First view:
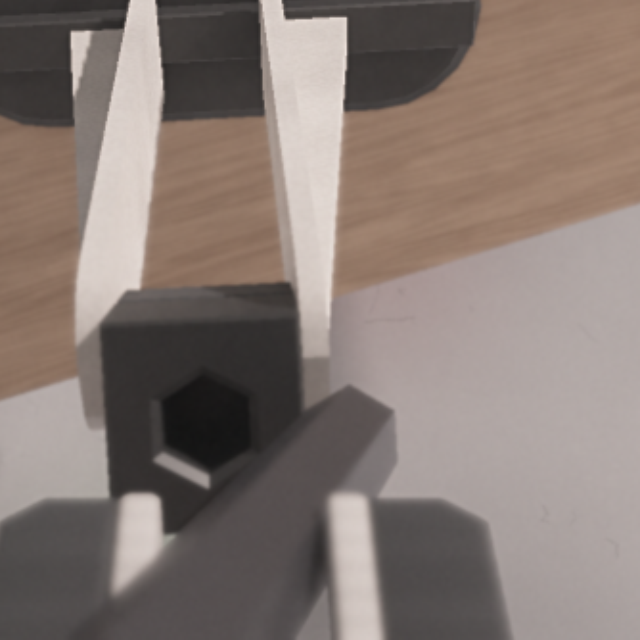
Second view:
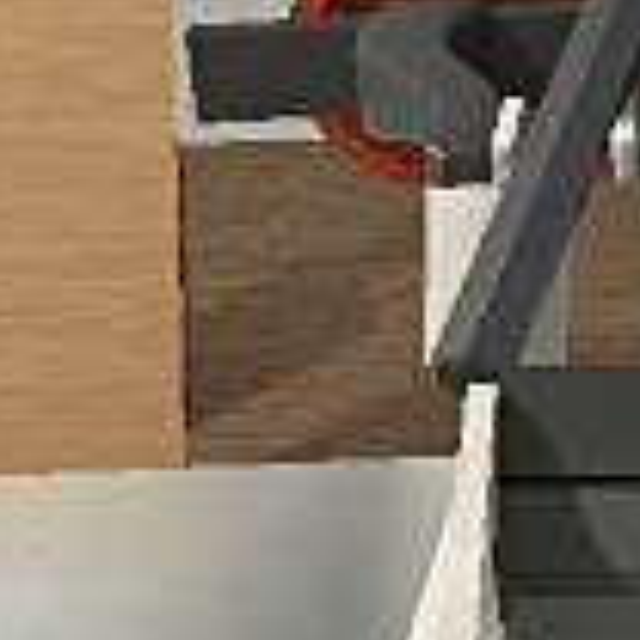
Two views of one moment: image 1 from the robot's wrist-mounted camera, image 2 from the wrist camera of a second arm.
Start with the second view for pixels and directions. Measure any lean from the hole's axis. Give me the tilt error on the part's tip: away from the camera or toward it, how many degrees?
Away from the camera, 2°
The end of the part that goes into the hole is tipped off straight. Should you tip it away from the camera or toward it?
toward
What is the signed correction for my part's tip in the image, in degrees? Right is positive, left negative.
18°
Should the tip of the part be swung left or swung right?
It should be swung right.
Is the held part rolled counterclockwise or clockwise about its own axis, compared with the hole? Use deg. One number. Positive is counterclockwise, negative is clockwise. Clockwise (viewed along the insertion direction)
0
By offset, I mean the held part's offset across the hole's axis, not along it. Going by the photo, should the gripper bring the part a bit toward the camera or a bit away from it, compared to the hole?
A bit toward the camera, 0.8 mm.
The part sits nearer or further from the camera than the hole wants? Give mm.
Further, 0.8 mm.
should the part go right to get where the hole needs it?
yes
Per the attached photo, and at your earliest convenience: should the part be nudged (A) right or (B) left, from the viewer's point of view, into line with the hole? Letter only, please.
A
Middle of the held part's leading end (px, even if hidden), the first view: (353, 433)
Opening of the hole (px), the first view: (205, 427)
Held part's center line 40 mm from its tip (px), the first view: (195, 633)
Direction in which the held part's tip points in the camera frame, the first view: [0.32, -0.04, 0.95]
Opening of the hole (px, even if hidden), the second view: (599, 415)
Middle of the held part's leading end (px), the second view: (466, 381)
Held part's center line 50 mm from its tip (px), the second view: (616, 28)
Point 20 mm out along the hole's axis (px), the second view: (599, 255)
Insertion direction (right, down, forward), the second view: [-0.06, 0.86, -0.50]
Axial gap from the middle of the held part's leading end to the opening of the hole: 4.2 mm
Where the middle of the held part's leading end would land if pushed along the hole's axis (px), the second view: (464, 416)
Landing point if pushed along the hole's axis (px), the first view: (349, 420)
